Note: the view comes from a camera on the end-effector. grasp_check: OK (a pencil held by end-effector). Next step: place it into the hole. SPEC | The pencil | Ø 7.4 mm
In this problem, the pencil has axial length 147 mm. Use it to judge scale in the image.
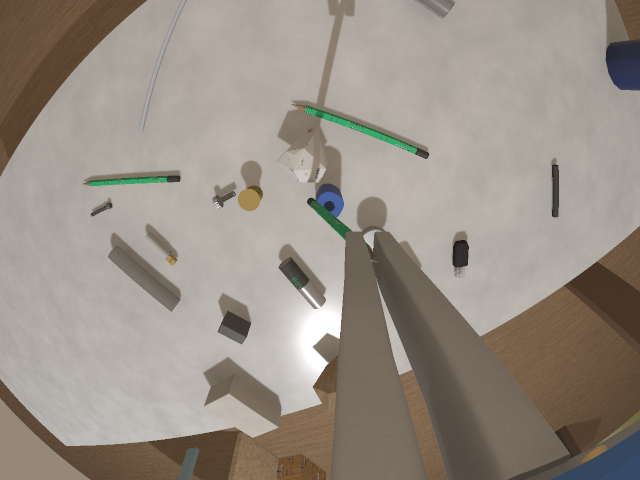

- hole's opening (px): (329, 206)
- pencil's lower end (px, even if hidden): (310, 201)
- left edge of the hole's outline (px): (323, 206)
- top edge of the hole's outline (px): (329, 201)
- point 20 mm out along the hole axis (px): (329, 212)
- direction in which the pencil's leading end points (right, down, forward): [-0.23, -0.30, 0.92]
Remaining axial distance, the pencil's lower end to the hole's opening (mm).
Unclear at this size: about 0 to 8 mm. A closer look would settle it.
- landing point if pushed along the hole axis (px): (310, 201)
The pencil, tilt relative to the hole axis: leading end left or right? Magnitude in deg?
left, 14°
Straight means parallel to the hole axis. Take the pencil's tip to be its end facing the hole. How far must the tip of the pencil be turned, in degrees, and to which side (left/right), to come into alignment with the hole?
14 degrees, right
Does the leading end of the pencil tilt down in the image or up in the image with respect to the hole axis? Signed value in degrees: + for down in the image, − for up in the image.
3
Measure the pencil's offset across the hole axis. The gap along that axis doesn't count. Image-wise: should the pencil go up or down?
Down
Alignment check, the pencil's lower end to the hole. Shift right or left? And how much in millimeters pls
right, 16.6 mm
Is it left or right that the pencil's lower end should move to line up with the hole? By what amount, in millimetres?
right, 16.6 mm
